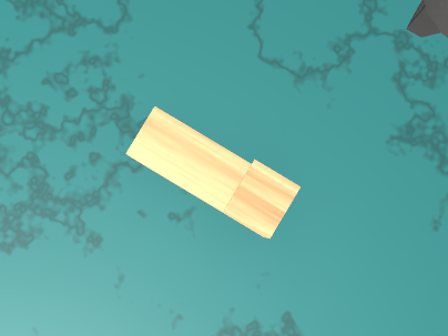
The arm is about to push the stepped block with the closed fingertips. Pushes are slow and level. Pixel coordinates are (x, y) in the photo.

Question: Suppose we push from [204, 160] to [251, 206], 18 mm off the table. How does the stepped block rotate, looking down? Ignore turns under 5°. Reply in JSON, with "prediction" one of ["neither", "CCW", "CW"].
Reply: {"prediction": "neither"}
